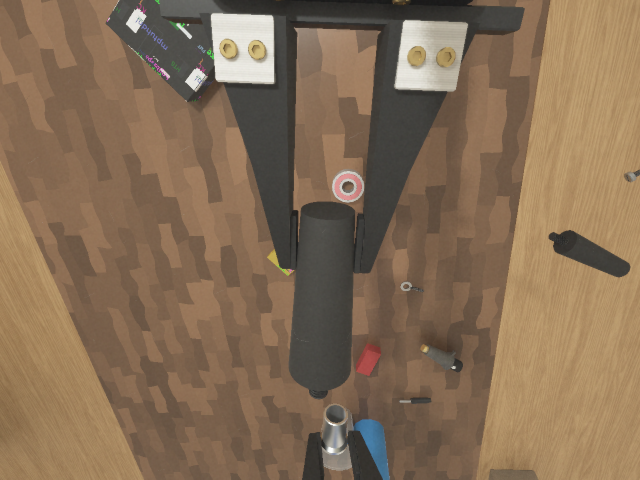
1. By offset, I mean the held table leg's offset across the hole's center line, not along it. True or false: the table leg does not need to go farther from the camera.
False
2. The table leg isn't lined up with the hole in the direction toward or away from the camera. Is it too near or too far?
Too near
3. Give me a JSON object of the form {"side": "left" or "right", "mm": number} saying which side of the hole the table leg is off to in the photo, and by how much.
{"side": "left", "mm": 10}
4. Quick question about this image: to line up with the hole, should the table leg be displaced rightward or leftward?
It should be displaced rightward.
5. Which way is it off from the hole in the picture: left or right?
Left
